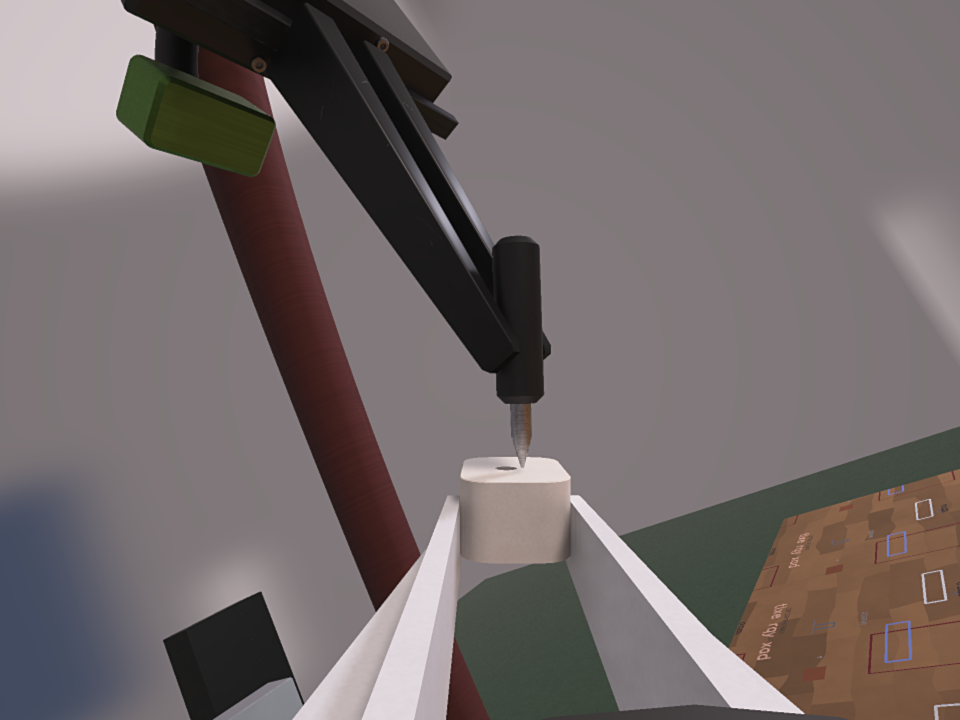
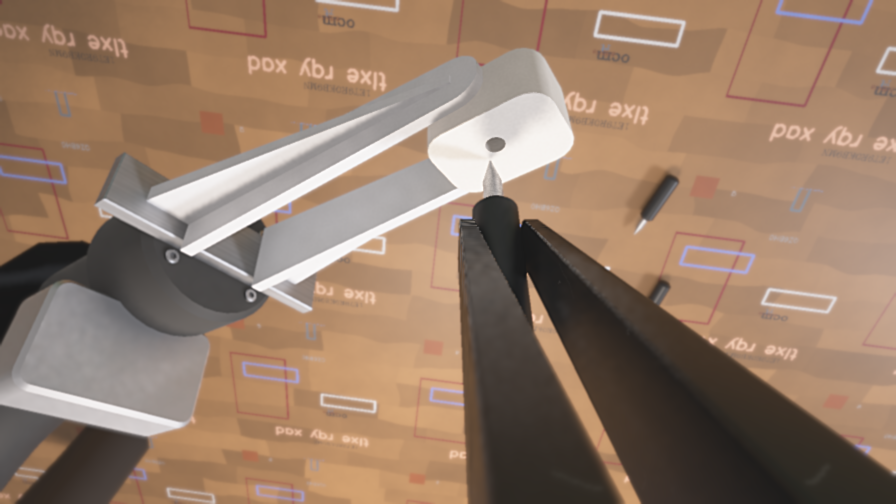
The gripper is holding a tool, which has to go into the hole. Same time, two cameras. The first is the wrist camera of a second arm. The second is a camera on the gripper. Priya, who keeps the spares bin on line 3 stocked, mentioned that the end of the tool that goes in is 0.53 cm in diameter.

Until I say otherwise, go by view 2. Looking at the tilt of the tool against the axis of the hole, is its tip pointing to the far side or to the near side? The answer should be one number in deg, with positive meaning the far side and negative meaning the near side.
2
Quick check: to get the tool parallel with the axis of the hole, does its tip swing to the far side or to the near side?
Near side
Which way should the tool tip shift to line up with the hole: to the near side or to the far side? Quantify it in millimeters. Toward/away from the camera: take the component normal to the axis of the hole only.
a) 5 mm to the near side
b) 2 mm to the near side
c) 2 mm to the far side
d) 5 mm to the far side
a
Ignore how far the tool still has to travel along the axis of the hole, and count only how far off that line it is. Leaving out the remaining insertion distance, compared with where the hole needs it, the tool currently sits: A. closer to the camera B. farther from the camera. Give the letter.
B
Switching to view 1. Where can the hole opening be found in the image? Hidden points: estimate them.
(505, 468)
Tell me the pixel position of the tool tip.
(522, 467)
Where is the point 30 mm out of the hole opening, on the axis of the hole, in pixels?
(505, 351)
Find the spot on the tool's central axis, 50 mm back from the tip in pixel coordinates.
(516, 267)
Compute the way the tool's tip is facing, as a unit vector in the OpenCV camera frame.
[0.03, 1.00, -0.02]
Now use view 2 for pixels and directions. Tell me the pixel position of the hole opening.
(495, 144)
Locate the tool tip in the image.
(490, 161)
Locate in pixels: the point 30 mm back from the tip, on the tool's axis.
(498, 248)
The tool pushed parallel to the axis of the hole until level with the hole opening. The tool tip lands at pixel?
(490, 159)
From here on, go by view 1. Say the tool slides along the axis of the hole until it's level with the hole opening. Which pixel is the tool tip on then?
(522, 471)
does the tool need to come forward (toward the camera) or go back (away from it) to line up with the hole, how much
back, 4 mm
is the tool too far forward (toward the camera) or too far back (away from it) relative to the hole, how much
too far forward, 4 mm
